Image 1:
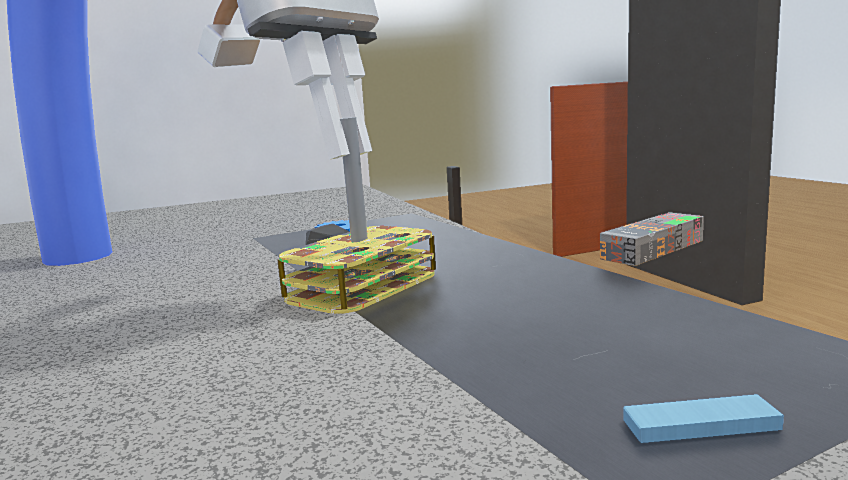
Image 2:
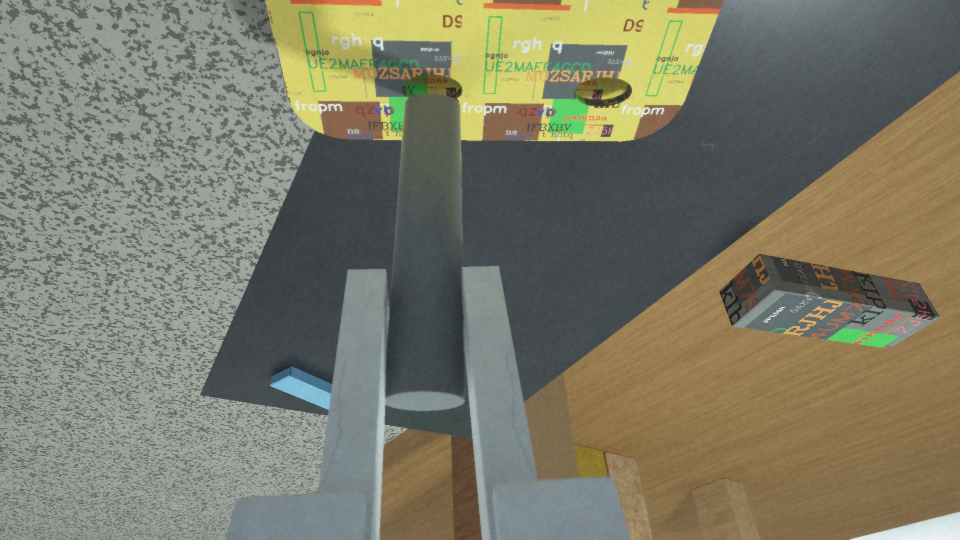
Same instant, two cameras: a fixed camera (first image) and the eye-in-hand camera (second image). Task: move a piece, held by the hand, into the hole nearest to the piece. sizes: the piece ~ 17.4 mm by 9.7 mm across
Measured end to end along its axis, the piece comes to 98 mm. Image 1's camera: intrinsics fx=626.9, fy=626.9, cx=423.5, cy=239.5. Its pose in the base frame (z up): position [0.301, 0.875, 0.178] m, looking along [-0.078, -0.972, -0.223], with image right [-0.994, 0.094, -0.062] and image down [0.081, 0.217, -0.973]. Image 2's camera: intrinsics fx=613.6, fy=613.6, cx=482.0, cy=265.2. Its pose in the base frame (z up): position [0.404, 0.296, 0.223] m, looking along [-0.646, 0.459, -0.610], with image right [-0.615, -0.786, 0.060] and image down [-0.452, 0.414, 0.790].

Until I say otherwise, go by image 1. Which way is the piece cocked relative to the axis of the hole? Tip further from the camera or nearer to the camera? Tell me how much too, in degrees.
2° further
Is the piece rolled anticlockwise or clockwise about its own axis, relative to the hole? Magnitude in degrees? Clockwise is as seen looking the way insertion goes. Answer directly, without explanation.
0°
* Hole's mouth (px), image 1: (360, 249)
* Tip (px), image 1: (359, 239)
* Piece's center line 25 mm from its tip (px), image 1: (356, 209)
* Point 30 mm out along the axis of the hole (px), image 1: (357, 213)
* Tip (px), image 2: (432, 106)
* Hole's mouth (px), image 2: (432, 89)
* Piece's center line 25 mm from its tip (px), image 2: (430, 162)
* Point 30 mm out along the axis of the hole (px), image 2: (433, 154)
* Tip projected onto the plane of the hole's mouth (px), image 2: (432, 90)
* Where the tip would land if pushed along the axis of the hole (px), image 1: (360, 249)
